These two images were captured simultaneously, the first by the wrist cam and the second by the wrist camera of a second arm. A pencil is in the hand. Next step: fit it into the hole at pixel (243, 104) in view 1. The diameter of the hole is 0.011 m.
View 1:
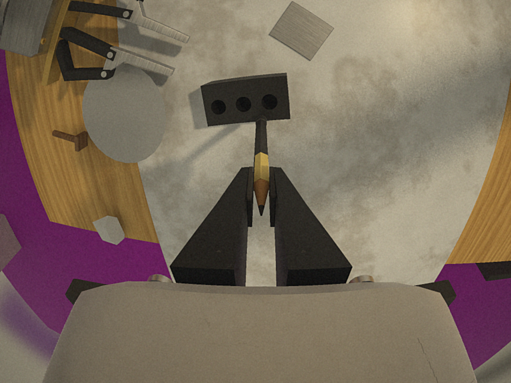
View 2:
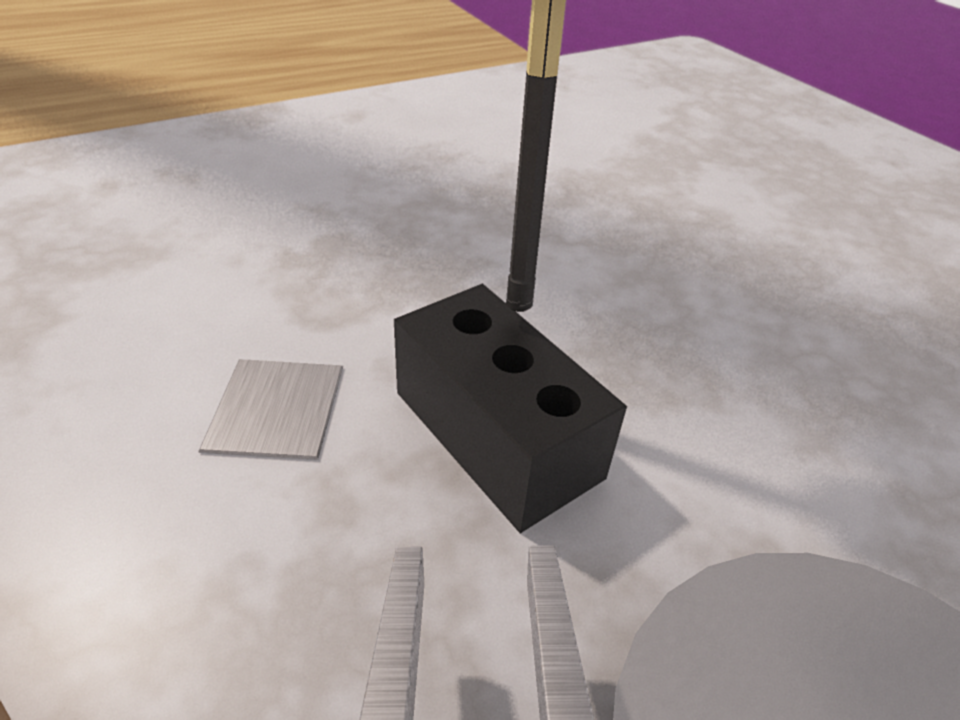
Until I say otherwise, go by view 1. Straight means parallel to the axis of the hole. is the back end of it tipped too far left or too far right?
right

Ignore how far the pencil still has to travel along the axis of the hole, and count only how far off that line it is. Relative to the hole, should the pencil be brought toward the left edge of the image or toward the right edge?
It should be brought toward the left edge.

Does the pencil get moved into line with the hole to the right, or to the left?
left

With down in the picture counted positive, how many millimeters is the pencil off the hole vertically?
9 mm

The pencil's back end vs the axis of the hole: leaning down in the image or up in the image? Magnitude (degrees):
3° down

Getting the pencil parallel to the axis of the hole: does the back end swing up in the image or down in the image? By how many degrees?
3° up

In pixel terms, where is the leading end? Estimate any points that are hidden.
(261, 119)

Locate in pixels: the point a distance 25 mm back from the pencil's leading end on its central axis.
(261, 132)

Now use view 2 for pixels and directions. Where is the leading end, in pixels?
(519, 306)

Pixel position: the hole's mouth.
(512, 358)

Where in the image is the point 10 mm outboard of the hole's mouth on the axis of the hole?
(516, 329)

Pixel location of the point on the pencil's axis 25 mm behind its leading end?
(527, 222)

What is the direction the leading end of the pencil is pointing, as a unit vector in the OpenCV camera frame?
[-0.05, 0.80, 0.59]

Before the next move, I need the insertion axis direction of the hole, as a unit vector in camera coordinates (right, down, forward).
[-0.05, 0.73, 0.68]

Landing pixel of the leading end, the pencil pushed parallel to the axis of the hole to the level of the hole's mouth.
(517, 320)

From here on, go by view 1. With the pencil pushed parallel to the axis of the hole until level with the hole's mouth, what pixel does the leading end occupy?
(261, 117)

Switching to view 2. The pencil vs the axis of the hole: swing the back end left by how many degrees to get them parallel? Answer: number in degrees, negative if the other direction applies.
-1

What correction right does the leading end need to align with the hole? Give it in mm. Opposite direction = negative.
0
